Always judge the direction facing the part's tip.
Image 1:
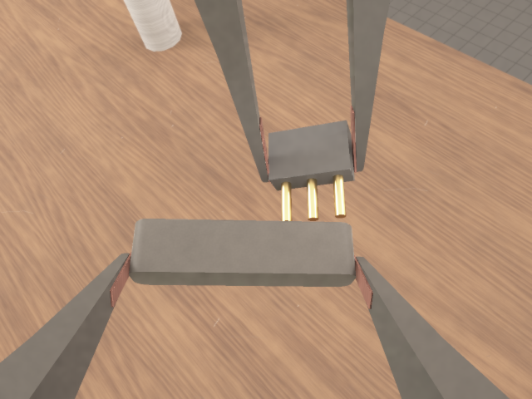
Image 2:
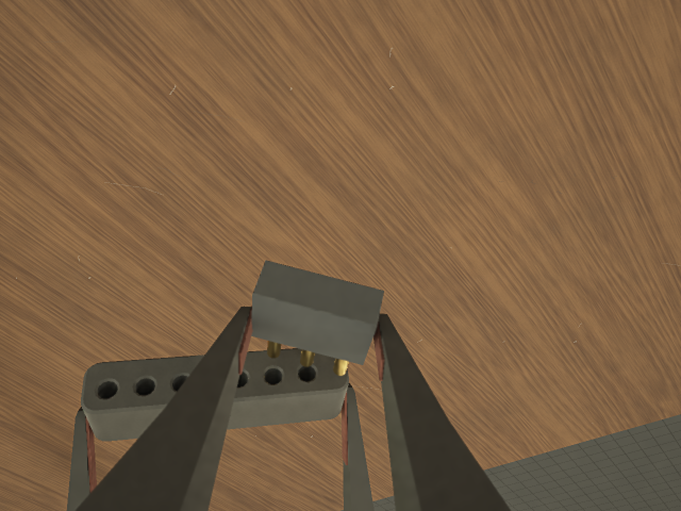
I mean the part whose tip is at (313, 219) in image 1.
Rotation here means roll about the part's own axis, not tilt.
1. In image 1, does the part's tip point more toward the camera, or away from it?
Toward

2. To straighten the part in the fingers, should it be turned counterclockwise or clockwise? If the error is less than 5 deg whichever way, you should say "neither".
Clockwise

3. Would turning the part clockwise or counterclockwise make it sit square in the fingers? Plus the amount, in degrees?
Clockwise, 11 deg
